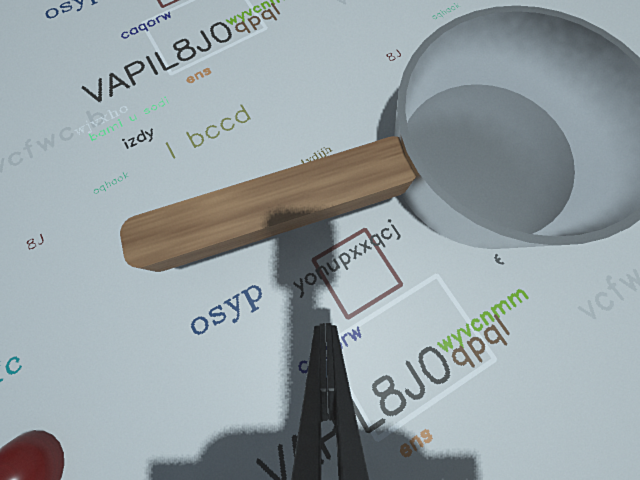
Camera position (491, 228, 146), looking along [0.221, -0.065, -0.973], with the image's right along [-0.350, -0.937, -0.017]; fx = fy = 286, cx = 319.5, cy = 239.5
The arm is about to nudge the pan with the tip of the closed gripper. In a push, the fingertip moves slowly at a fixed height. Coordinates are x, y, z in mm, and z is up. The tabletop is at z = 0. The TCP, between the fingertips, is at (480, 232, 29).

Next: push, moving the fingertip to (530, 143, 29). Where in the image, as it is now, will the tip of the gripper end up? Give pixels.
(472, 154)

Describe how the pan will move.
It slides along with almost no turn.

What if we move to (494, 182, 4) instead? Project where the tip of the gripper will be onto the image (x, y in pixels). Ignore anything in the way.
(409, 267)
